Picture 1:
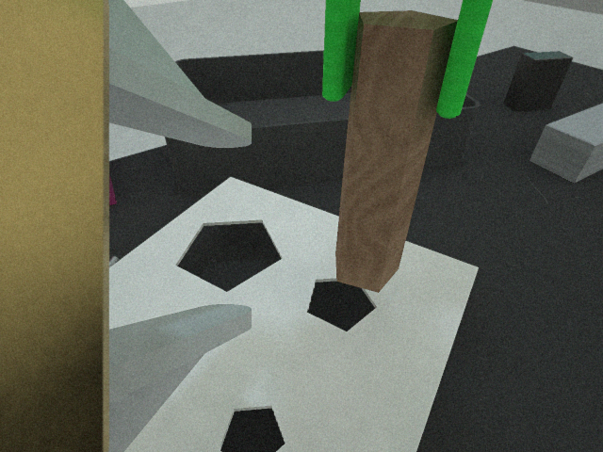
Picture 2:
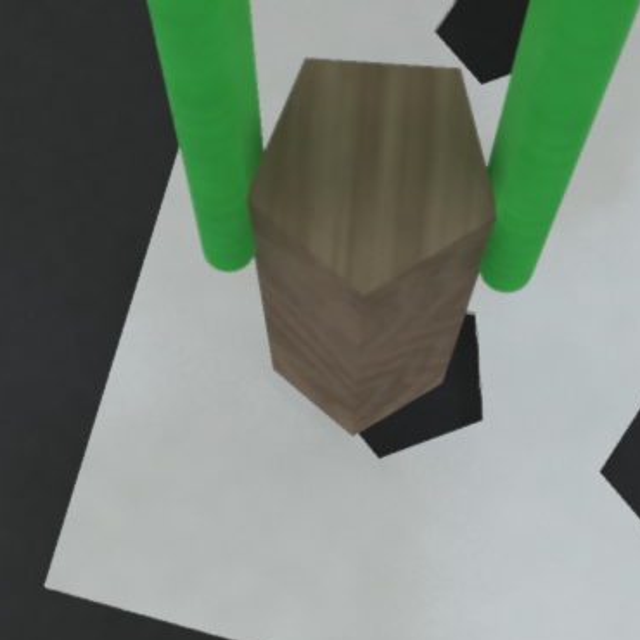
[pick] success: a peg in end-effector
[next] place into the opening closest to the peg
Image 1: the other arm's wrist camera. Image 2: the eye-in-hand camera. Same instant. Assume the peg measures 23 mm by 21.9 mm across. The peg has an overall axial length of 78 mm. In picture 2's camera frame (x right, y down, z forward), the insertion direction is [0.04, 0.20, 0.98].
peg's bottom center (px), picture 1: (364, 267)
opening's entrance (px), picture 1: (340, 300)
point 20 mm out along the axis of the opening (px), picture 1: (344, 264)
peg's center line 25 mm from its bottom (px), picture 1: (373, 209)
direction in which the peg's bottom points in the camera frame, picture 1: [-0.02, 0.79, 0.62]
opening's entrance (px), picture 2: (403, 369)
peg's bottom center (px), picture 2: (359, 349)
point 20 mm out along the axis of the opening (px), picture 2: (410, 332)
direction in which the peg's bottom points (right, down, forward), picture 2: [0.04, 0.14, 0.99]
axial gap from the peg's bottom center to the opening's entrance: 18.4 mm
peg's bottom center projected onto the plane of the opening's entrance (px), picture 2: (356, 382)
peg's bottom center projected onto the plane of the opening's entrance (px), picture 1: (358, 300)
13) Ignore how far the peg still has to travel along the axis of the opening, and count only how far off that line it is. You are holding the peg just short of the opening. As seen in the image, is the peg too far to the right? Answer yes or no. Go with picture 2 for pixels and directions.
No
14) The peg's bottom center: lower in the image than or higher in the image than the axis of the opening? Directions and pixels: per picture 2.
lower
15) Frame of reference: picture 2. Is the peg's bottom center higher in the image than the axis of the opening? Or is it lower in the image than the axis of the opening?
lower
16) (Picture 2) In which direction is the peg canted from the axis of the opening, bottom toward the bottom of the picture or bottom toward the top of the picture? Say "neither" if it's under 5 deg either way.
neither
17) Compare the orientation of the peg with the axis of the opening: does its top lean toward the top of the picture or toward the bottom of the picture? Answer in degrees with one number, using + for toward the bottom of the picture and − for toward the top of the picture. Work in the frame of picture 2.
3
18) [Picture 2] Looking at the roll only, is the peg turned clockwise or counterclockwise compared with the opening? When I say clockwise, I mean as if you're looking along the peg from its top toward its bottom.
counterclockwise
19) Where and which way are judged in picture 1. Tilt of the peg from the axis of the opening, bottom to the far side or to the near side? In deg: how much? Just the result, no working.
near side, 3 deg
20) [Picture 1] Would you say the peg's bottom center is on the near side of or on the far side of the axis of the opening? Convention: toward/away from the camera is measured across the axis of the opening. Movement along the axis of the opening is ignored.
far side
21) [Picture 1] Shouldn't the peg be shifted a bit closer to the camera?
Yes
